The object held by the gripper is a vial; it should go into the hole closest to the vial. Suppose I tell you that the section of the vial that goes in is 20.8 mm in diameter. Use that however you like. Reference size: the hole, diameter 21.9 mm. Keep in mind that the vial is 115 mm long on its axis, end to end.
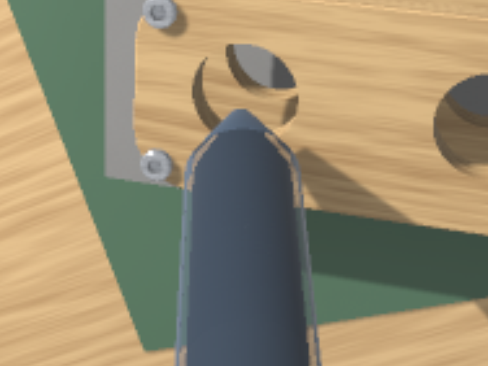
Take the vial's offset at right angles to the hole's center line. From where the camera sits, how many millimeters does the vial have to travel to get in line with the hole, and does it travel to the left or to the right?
1.1 mm, to the left
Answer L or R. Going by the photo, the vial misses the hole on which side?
R
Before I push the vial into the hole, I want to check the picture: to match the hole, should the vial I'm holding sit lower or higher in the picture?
higher
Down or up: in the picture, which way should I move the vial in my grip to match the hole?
up
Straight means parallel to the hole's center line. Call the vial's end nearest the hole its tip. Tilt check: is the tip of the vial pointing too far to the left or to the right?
left
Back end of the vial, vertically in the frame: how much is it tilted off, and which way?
12°, down
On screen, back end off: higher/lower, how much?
Lower, 12°
